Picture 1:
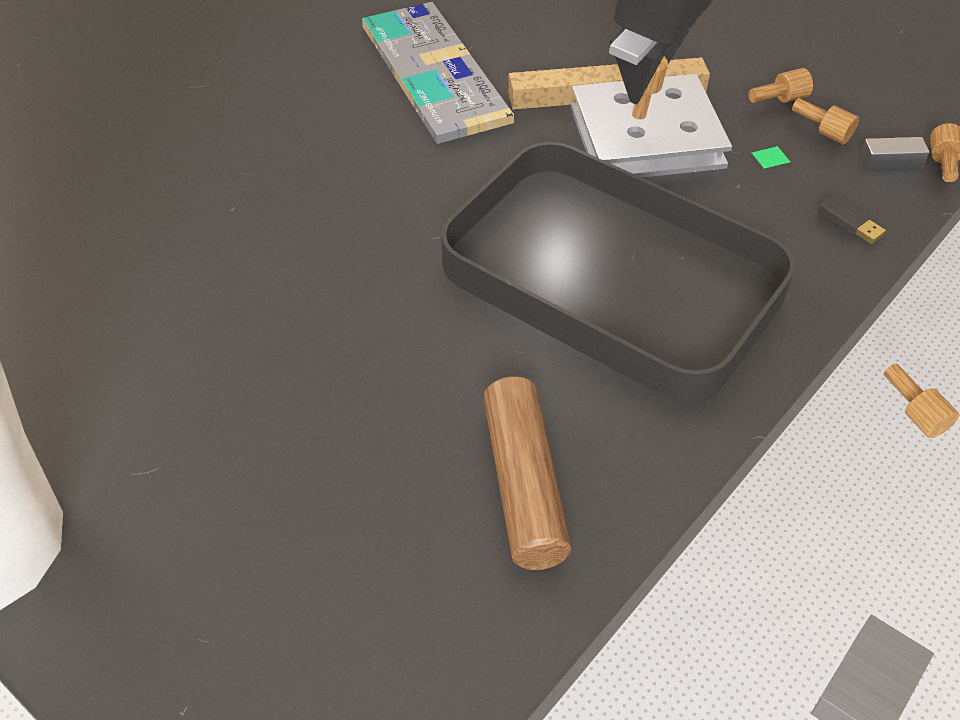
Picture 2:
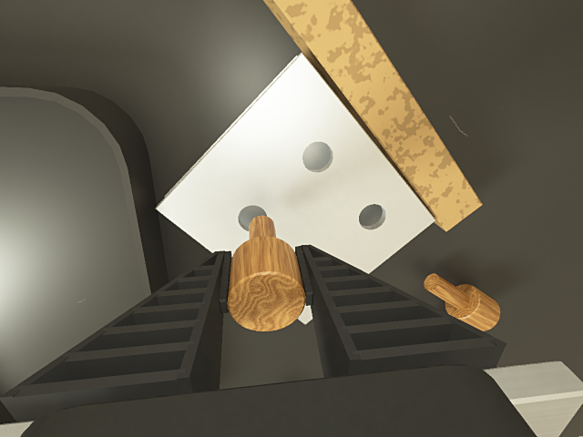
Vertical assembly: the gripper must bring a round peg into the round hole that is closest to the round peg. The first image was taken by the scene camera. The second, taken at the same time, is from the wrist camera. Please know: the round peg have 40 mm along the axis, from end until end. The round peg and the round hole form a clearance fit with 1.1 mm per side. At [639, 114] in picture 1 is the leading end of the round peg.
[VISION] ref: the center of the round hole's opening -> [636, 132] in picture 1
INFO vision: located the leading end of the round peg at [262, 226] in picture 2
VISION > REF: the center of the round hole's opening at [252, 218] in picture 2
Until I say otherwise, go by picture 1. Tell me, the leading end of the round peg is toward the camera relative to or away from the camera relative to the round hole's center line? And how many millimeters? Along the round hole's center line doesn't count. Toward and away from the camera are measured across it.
away, 4 mm
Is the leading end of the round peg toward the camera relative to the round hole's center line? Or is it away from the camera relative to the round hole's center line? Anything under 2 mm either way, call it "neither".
away
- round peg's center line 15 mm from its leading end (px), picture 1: [643, 95]
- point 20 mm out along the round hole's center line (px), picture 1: [640, 105]
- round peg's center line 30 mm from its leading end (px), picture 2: [265, 279]
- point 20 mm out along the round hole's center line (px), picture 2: [252, 242]
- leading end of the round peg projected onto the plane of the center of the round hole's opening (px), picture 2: [261, 215]
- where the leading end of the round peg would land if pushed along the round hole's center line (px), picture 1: [636, 128]
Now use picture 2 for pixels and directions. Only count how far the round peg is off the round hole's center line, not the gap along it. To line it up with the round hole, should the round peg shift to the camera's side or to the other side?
the other side
